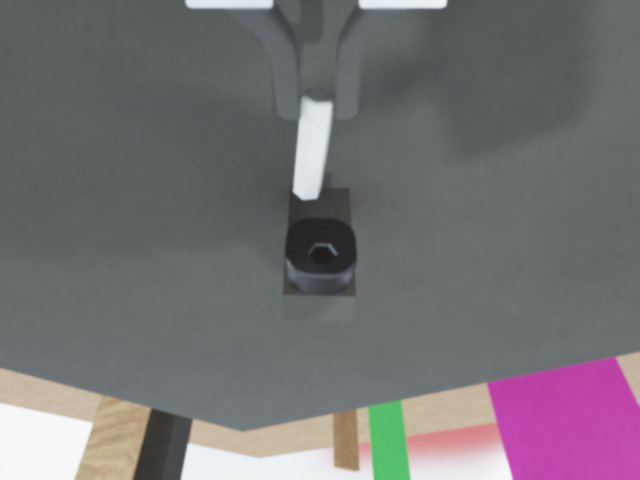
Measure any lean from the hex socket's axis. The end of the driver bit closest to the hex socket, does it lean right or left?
It leans left.

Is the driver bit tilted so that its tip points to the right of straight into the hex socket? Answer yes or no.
no

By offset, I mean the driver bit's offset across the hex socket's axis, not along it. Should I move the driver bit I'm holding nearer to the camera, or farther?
I should move it nearer.

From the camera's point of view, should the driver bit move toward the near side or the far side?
Toward the near side.

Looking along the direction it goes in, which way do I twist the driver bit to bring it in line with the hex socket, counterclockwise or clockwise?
Twist it 14.1° clockwise.

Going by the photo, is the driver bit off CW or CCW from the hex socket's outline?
It's off 14.1° CCW.

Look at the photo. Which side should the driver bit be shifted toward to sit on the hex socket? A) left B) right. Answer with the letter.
B
